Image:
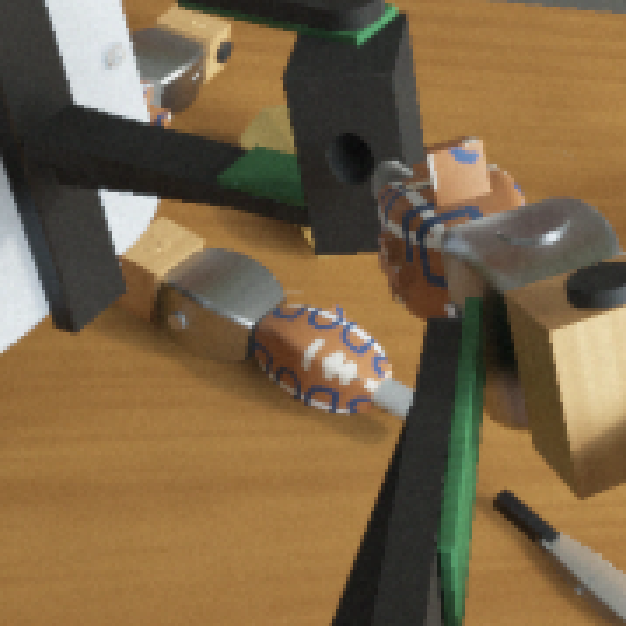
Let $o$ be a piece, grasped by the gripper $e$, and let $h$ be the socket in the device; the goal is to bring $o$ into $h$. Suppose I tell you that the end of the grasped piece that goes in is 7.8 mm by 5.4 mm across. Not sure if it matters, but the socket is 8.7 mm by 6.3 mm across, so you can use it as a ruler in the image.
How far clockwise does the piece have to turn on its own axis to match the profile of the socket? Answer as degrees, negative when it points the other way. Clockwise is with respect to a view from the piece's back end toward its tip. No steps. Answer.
3
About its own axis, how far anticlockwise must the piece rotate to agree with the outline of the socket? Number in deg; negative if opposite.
-3
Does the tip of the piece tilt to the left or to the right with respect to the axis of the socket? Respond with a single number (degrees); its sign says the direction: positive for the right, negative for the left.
-18
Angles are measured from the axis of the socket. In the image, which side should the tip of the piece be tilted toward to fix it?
Right
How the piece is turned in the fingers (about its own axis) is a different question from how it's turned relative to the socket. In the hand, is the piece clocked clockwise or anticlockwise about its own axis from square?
anticlockwise
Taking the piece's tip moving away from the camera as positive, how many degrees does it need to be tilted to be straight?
-25°
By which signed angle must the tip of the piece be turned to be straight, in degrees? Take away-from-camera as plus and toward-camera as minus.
-25°
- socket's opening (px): (350, 159)
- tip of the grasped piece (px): (391, 186)
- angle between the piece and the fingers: 29 degrees
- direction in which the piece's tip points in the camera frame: [-0.43, -0.20, 0.88]
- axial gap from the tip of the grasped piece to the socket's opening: 6 mm
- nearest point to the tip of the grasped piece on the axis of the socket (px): (344, 184)
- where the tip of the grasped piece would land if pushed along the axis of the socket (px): (396, 162)
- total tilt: 30 degrees
